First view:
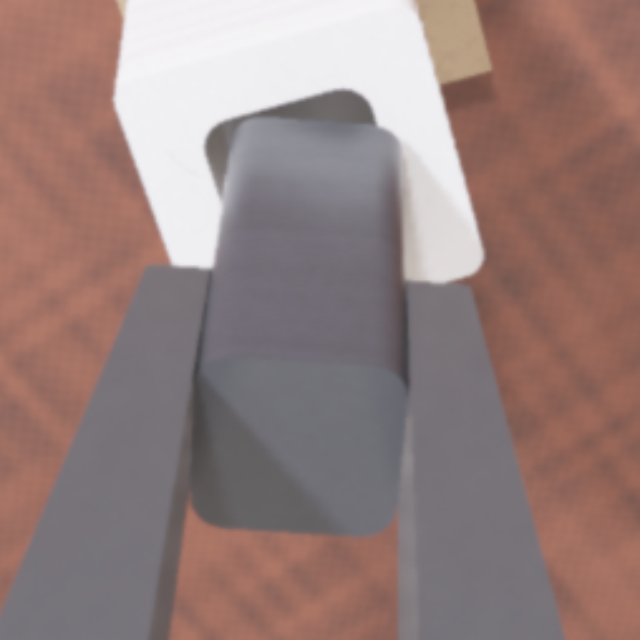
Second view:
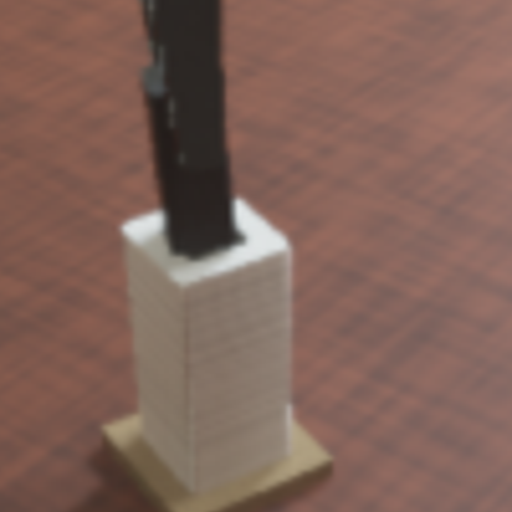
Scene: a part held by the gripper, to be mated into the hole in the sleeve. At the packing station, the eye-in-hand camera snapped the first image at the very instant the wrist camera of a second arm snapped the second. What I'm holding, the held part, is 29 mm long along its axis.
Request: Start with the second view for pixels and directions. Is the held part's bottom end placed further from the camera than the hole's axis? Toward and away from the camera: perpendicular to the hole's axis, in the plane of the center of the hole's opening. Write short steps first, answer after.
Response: The second view: tip at (200, 234), hole at (204, 236)
The first view: tip at (313, 197), hole at (304, 180)
Let g be the gap along the axis, d the offset away from the second view's camera, and s the offset to the right in the second view
s ≈ -0.7 mm
In the second view it looks 0.2 mm out along the axis: 0.84 g + 0.55 d = 0.2
In the first view it looks 0.6 mm across the axis (right is positive): -0.96 d + 0.28 s = 0.6
Solving: g = 0.8 mm, d = -0.8 mm
=> no
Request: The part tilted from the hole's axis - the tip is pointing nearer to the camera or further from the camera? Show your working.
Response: If it were straight, the part would be seen about 57° from end-on
It's seen about 61° from end-on
Its tail end leans 61 - 57 = 4° further from the camera, so its tip points nearer to the camera
=> nearer
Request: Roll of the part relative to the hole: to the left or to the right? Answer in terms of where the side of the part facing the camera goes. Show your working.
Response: Across its tip, its midline runs from (165, 241) to (234, 228)
Matched to the hole, that would run from (169, 246) to (230, 223)
So it's rolled about 19° to the left
=> left
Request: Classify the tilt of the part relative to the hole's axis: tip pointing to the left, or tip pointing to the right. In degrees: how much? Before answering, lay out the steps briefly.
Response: Tip at (200, 234)
10 mm back along its center line: (193, 182)
If it were straight, that would be at (197, 184)
The difference has a component of 3.8 px to the left
At about 6.07 px/mm, that's 3.8 / 6.07 = 0.6 mm
Its tail end leans asin(0.6 / 10) = 3° that way, so its tip points to the right
=> 3° right
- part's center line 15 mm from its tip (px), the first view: (306, 312)
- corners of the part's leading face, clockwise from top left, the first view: (232, 115), (405, 126), (392, 275), (225, 264)
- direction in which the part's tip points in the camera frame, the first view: [0.00, -0.48, 0.87]
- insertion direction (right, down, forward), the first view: [-0.08, -0.44, 0.89]
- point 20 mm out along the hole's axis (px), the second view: (199, 132)
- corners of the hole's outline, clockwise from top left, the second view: (156, 230), (217, 209), (254, 241), (191, 263)
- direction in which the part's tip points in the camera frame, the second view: [0.06, 0.84, 0.54]
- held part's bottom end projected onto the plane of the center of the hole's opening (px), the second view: (200, 238)
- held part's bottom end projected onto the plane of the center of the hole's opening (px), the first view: (313, 192)
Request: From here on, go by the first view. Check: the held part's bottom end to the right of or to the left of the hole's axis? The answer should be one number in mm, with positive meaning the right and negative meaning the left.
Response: +0.6
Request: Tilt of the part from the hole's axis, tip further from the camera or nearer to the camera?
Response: nearer
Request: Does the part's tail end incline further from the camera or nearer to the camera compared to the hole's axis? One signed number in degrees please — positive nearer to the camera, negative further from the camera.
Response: -2
